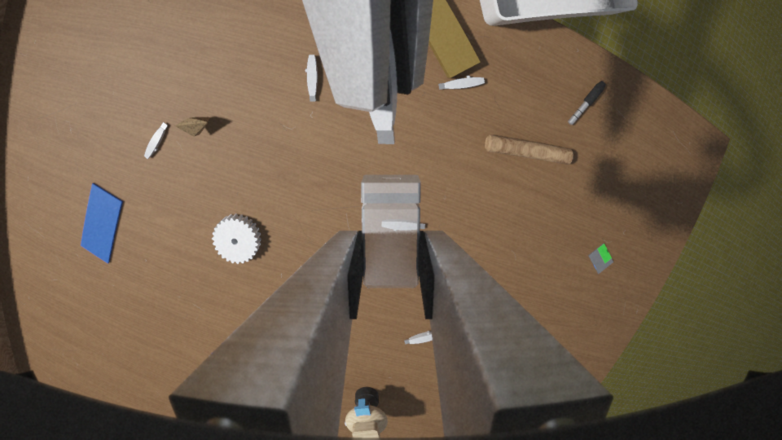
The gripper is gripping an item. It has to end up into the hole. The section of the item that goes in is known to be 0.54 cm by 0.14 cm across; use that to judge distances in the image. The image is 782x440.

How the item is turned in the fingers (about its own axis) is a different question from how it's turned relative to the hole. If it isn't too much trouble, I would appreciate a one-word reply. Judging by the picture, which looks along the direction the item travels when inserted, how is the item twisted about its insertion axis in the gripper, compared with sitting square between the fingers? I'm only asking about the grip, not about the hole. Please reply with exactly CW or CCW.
CCW
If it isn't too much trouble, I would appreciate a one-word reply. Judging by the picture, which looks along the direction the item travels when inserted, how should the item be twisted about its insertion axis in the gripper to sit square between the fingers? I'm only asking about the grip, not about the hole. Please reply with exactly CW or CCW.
CW
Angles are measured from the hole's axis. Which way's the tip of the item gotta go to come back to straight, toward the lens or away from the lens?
Toward
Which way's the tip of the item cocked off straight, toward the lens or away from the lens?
Away
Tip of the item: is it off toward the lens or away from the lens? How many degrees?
Away from the lens, 20°
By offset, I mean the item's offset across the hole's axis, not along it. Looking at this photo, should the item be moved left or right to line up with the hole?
It should be moved right.
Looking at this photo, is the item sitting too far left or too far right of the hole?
It's sitting too far left.
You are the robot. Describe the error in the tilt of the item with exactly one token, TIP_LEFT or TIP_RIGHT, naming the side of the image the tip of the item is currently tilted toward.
TIP_RIGHT
